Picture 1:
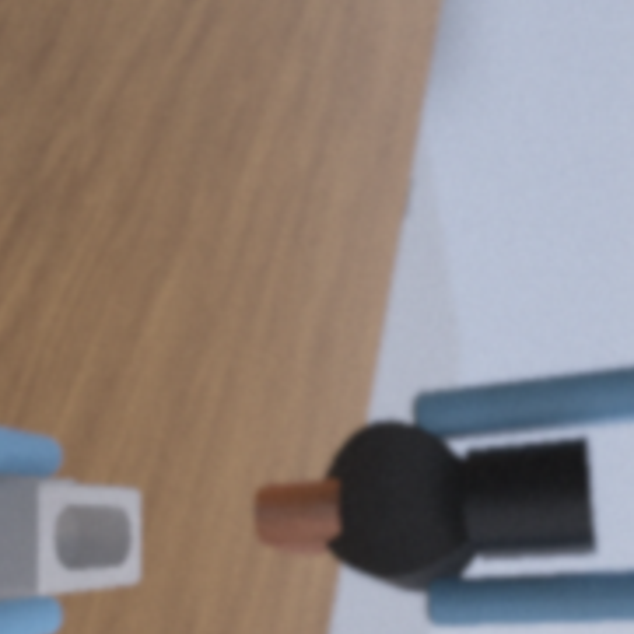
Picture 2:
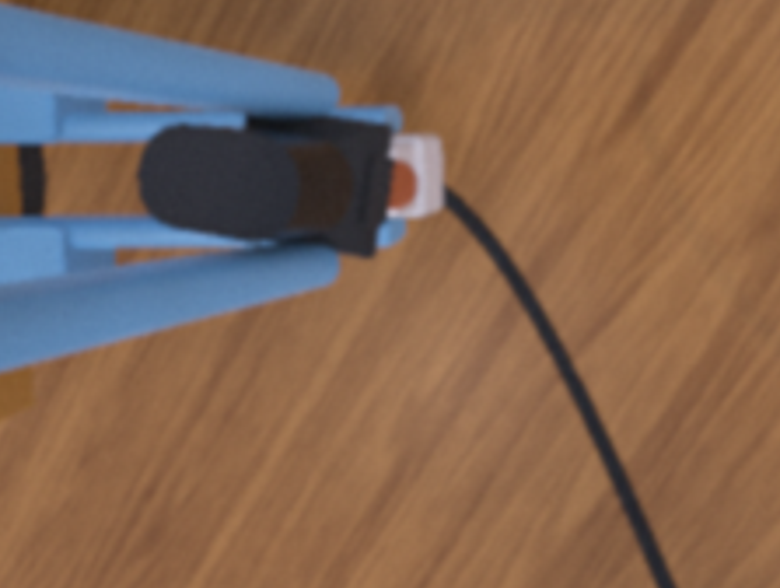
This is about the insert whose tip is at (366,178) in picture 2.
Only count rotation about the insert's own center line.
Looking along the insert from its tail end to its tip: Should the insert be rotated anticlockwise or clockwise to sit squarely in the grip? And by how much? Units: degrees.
8 degrees anticlockwise
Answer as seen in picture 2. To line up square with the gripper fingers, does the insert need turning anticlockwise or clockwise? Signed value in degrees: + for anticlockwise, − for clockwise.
8
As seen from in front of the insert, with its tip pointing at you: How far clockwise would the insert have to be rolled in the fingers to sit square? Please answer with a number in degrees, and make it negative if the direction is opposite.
8
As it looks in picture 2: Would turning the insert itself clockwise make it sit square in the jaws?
no
